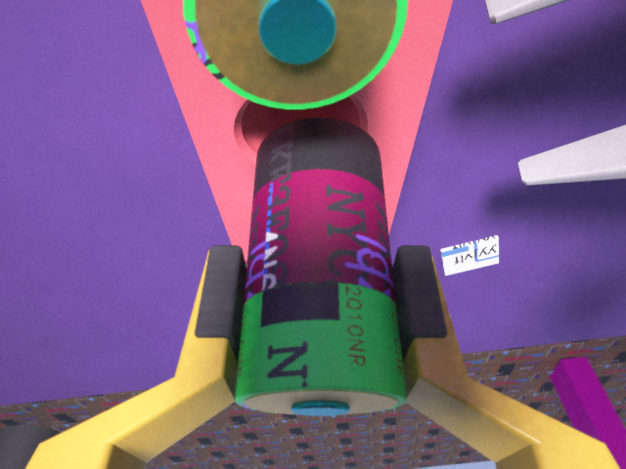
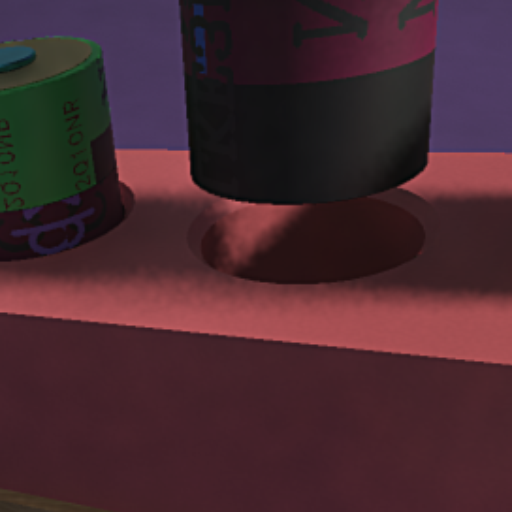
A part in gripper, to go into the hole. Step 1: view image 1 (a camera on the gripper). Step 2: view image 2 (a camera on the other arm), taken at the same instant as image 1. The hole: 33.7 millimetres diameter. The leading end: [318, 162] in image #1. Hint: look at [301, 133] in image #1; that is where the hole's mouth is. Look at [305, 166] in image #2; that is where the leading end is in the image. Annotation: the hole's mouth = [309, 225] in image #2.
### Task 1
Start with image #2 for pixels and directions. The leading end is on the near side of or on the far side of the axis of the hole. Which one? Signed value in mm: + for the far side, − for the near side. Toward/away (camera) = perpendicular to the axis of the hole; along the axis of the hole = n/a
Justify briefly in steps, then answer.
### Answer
Image #2: leading end at [305, 166], hole at [309, 225]
Image #1: leading end at [318, 162], hole at [301, 133]
Let g be the gap along the axis, d the offset away from image #2's camera, and s the offset to the right in image #2
s ≈ -0.4 mm
In image #2 it looks 8.5 mm out along the axis: 0.9 g + 0.43 d = 8.5
In image #1 it looks 4.0 mm across the axis (right is positive): -0.97 d - 0.23 s = 4.0
Solving: g = 11.4 mm, d = -4.0 mm
Answer: -4.0
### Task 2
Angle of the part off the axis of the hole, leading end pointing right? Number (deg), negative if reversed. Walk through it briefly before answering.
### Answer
Leading end at [305, 166]
20 mm back along its center line: [305, 21]
If it were straight, that would be at [303, 23]
The difference has a component of 1.6 px right
At about 7.81 px/mm, that's 1.6 / 7.81 = 0.2 mm
Its back end leans asin(0.2 / 20) = 1° that way, so its leading end points left
Answer: -1
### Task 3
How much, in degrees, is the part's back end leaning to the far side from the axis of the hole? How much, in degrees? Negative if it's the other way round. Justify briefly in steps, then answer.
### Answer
Leading end at [305, 166]
20 mm back along its center line: [305, 21]
If it were straight, that would be at [303, 23]
The difference has a component of 2.5 px to the far side
At about 1.91 px/mm, that's 2.5 / 1.91 = 1.3 mm
Its back end leans asin(1.3 / 20) = 4° that way, so its leading end points to the near side
Answer: 4
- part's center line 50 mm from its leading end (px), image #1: [319, 348]
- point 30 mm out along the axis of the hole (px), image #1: [307, 223]
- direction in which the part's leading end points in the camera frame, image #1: [0.00, -0.86, 0.51]
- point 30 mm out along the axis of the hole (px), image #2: [306, 25]
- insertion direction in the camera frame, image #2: [0.16, 0.82, 0.54]
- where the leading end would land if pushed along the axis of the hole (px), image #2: [306, 237]
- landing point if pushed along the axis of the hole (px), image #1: [315, 131]
